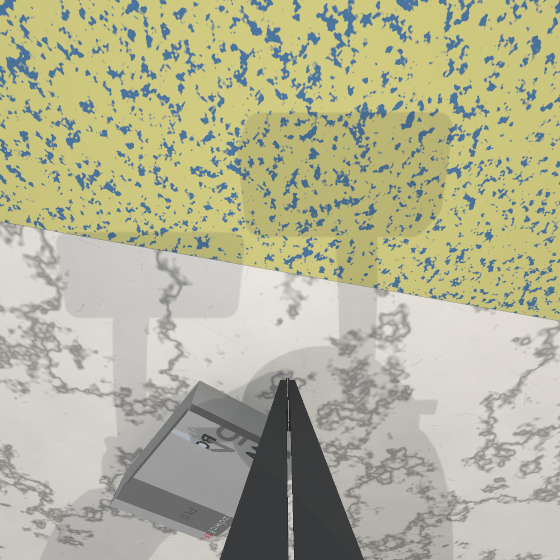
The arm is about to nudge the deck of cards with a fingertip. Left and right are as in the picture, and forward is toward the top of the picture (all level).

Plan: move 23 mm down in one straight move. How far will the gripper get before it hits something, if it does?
About 10 mm

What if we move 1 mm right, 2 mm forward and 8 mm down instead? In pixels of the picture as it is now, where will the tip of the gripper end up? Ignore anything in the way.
[290, 372]

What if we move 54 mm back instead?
[286, 465]
